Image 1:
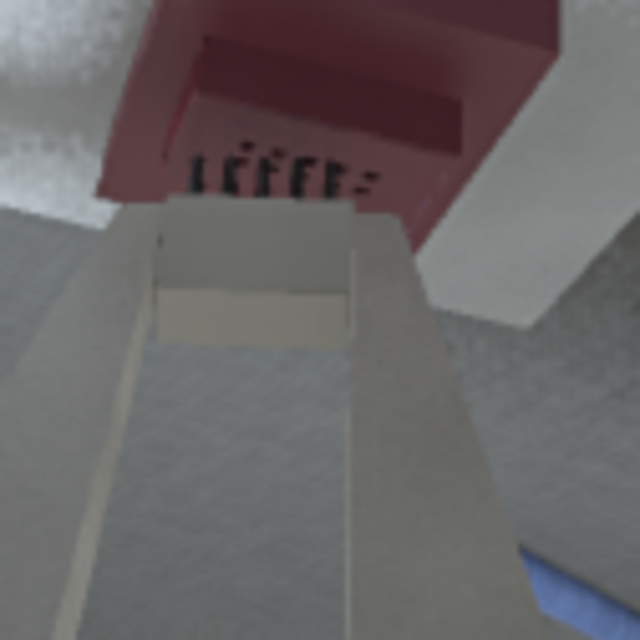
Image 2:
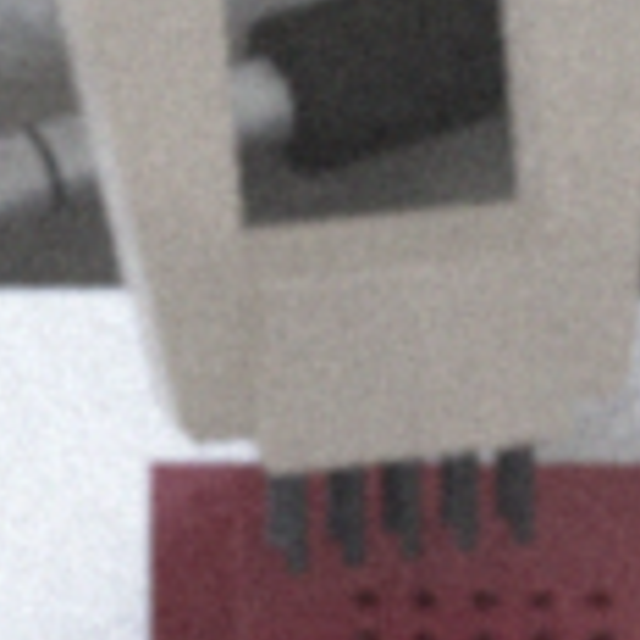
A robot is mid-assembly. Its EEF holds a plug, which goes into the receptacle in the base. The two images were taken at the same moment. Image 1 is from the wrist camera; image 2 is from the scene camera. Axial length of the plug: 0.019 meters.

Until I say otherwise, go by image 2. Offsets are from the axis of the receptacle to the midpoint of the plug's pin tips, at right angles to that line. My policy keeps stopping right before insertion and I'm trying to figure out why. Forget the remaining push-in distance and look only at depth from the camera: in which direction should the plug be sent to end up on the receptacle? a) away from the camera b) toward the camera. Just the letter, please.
b
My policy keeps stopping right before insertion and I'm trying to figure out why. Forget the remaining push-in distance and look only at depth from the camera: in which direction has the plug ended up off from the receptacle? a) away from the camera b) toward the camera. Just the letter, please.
a
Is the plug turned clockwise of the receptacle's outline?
No.
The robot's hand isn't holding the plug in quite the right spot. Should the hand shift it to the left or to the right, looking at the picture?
It should shift it to the right.
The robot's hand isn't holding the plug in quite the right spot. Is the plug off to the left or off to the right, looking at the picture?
It's off to the left.
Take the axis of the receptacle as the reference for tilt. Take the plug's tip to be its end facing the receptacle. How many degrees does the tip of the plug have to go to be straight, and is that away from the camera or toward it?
16°, away from the camera
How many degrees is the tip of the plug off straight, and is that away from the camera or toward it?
16°, toward the camera
